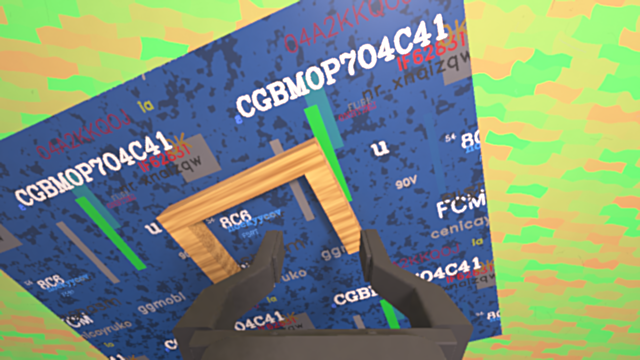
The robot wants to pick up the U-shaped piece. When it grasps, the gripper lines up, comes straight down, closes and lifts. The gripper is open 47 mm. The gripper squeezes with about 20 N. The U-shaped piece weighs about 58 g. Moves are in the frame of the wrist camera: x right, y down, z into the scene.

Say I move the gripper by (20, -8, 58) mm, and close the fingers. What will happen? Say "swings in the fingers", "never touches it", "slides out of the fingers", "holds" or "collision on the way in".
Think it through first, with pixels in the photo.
Open fingertips: (316, 216) and (371, 215)
Their height above the table: 6 mm
Way in: clear.
The fingers overlap it by 12 mm from their tips.
Width at the pads: 27 mm
Once gripped, the pads press on it head-on.
Weight: about 58 g
Center of mass: (258, 213), 71 mm horizontally from the middle of where it's gripped
The pads can hold that.
Answer: holds

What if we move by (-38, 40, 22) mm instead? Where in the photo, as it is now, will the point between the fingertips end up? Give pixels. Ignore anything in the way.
(267, 291)

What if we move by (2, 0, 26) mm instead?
(323, 233)
